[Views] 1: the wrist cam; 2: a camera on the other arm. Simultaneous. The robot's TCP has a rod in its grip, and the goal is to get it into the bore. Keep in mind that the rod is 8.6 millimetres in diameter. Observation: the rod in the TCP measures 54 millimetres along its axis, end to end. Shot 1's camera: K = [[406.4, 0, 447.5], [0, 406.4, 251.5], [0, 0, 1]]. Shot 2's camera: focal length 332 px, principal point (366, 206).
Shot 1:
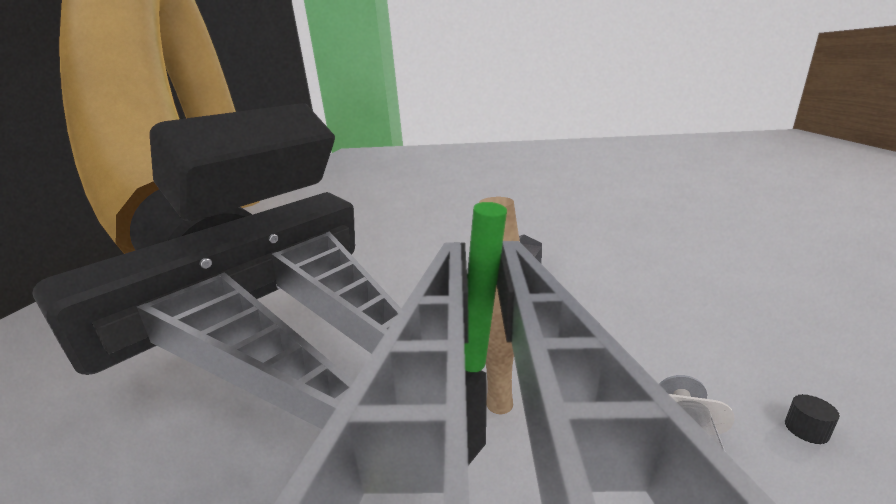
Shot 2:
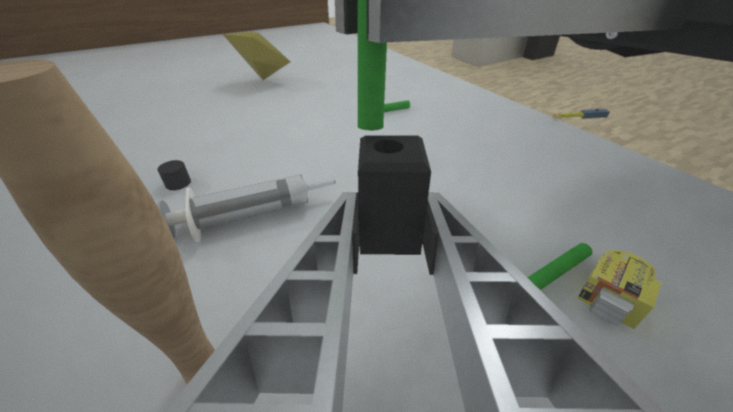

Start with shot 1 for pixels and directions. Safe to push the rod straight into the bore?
No. Swing the rod's rear end 5 degrees left and 6 degrees away from the camera, pivoting on its tip. Move the rod 9.0 mm left. Then guide it straight in.
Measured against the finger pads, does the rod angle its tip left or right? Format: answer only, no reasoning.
Left
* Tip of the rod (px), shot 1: (472, 361)
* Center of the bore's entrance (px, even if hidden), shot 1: (444, 371)
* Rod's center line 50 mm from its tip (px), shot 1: (488, 223)
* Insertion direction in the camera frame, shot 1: [0.04, 0.90, 0.43]
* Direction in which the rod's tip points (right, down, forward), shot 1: [-0.05, 0.85, 0.52]
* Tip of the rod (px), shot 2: (370, 126)
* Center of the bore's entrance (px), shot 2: (388, 146)
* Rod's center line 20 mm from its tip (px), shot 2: (371, 60)
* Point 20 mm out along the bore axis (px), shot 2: (390, 81)
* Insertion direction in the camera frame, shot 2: [0.01, 0.80, 0.60]
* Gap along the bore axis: 3.5 mm
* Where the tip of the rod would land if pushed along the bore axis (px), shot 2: (370, 136)
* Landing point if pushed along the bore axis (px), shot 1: (472, 370)
